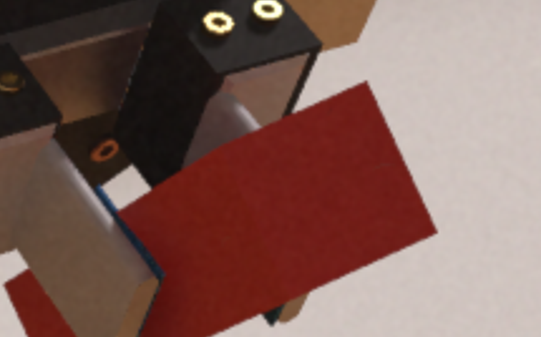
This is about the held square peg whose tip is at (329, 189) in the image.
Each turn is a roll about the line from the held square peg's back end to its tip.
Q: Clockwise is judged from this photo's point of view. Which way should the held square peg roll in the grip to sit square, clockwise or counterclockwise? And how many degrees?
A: 7.5 degrees clockwise
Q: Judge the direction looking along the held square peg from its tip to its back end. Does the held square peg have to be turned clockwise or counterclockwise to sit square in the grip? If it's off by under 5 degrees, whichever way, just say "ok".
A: Clockwise
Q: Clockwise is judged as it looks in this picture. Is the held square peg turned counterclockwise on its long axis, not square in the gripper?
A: Yes
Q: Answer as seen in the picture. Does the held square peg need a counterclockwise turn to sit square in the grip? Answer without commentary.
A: No
